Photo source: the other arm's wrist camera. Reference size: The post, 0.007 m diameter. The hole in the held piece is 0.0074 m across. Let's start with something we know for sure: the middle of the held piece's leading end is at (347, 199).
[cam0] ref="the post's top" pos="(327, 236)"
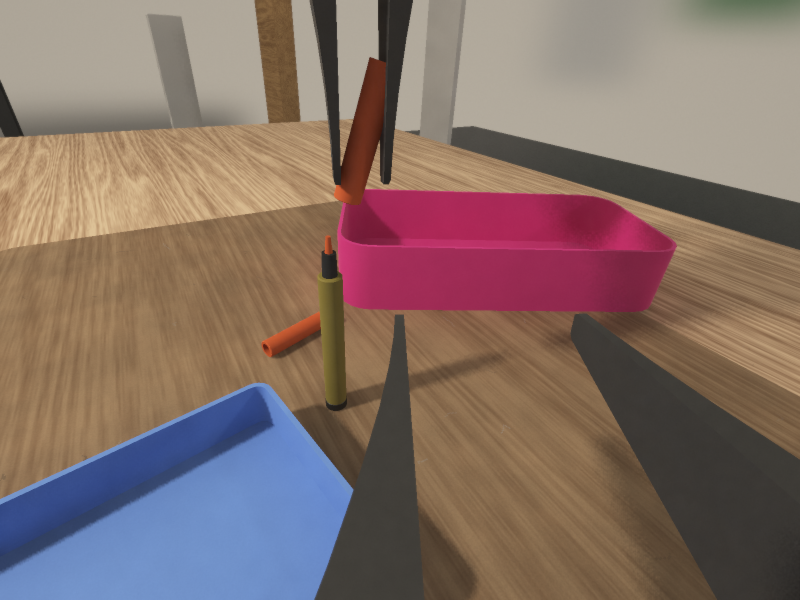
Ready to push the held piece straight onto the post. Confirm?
Not yet. Swing the held piece's upper end 16° to the left, pivoting on its leading end. Shift the held piece 8.4 mm to the left. Then push it straight on.
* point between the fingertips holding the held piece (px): (361, 183)
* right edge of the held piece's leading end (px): (360, 203)
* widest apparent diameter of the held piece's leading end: 28 px
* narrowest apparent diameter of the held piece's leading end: 8 px
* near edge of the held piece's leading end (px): (347, 204)
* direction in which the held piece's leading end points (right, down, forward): [-0.32, 0.83, 0.45]
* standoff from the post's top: 15.6 mm
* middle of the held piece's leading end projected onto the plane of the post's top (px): (348, 235)
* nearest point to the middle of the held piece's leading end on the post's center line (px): (326, 200)
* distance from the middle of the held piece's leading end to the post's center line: 8.4 mm
